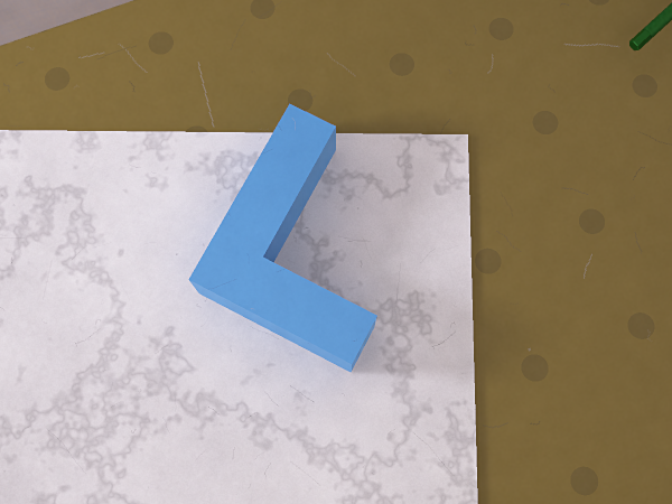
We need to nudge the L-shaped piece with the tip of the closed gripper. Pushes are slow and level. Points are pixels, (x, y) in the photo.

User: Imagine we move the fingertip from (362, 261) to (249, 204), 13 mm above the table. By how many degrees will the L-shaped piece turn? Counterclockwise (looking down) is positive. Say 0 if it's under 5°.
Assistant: 22
